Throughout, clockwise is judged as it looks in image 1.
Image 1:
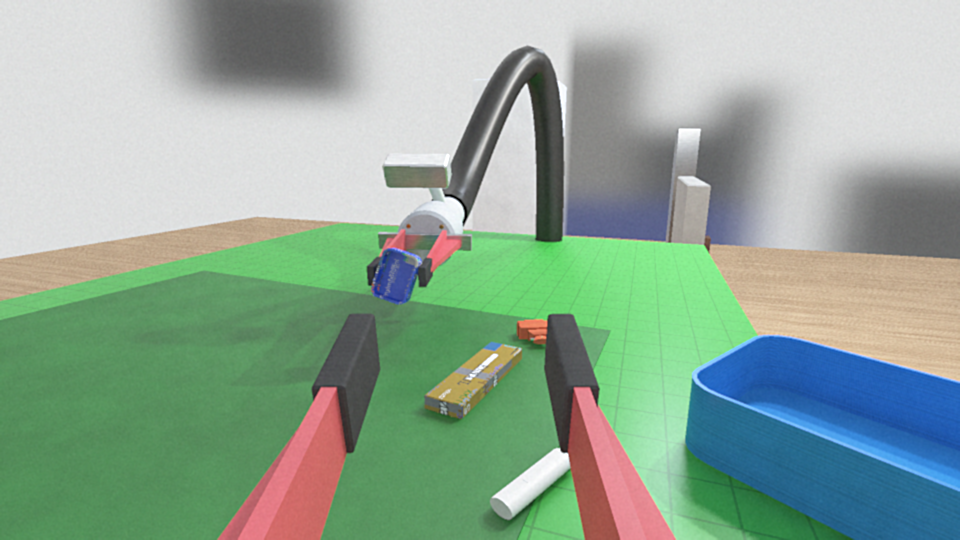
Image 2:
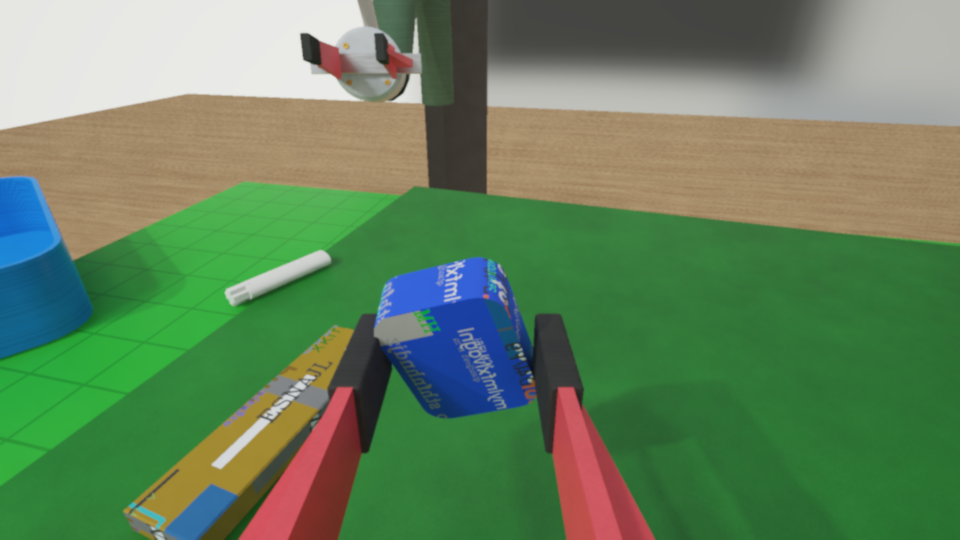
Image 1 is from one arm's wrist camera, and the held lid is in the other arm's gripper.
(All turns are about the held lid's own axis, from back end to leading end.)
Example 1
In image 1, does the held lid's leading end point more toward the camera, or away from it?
toward
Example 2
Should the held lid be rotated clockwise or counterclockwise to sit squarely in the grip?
counterclockwise
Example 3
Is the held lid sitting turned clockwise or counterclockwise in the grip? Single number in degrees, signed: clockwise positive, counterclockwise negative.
17.2
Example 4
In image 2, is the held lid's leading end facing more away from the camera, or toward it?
away
